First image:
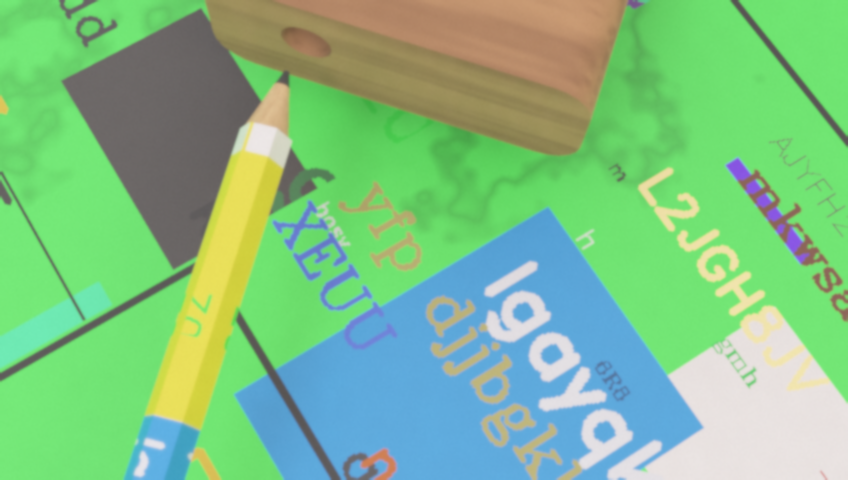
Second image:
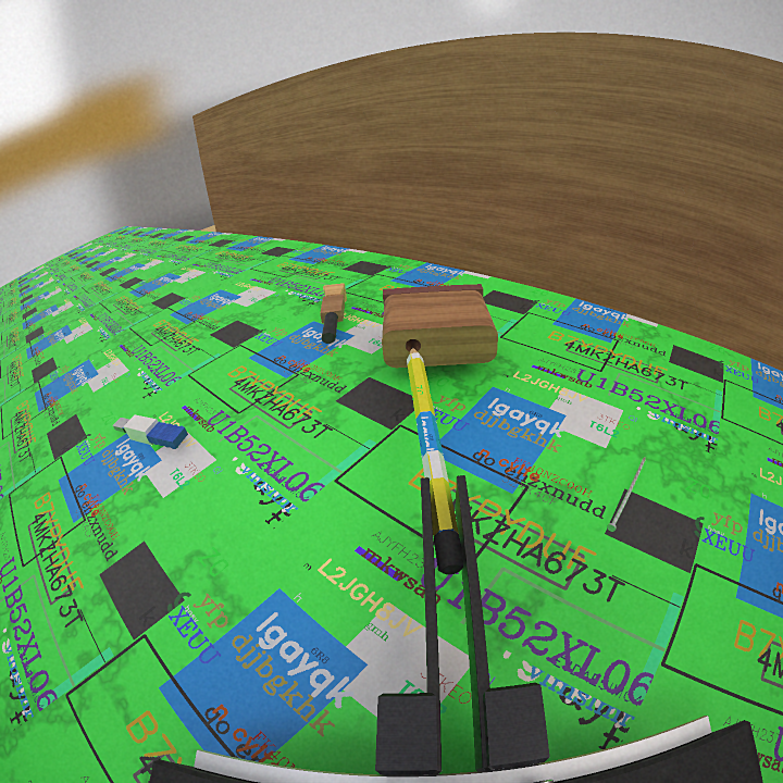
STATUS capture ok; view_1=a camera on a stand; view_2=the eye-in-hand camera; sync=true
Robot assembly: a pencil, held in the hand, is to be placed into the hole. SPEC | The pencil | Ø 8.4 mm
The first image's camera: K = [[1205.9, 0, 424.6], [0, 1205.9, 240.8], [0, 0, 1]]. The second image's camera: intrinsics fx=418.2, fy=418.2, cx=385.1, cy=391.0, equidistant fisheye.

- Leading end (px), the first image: (286, 71)
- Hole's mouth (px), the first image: (306, 42)
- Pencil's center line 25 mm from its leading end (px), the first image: (240, 214)
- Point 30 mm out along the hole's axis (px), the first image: (239, 205)
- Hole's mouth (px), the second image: (413, 345)
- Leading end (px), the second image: (412, 347)
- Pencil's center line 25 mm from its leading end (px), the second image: (417, 374)
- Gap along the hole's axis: 7.5 mm
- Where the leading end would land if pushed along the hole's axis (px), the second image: (412, 340)
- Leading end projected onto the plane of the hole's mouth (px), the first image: (303, 32)

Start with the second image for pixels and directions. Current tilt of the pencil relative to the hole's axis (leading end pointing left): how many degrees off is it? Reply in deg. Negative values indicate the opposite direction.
4

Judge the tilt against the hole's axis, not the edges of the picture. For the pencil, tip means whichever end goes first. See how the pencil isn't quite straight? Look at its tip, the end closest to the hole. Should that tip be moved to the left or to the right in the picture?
Right

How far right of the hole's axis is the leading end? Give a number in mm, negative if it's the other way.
-0.4

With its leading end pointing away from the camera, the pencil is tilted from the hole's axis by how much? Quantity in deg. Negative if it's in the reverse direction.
0
